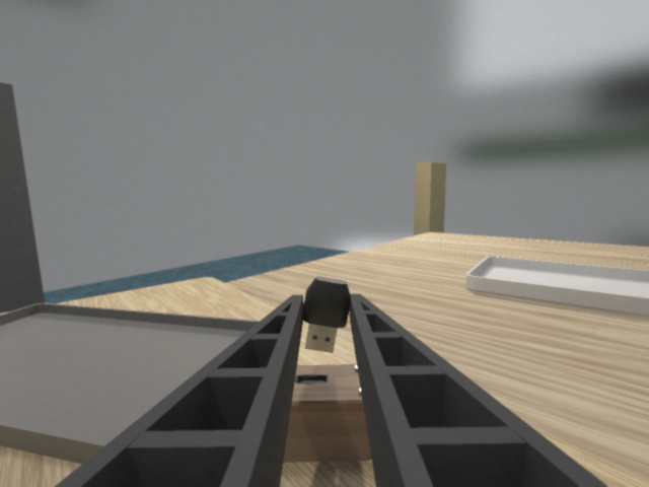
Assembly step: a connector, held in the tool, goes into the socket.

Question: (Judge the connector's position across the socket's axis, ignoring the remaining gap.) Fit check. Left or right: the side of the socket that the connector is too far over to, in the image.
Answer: Right
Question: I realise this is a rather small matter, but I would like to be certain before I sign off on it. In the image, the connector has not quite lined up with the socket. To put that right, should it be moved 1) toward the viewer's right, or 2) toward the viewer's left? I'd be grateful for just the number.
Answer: 2
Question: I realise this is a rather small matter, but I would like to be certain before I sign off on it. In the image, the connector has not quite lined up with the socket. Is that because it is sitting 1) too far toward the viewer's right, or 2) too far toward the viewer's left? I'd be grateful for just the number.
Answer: 1
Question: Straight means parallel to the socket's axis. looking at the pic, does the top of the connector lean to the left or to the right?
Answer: right
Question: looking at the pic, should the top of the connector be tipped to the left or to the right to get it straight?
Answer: left
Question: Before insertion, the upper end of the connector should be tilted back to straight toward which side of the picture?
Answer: Left
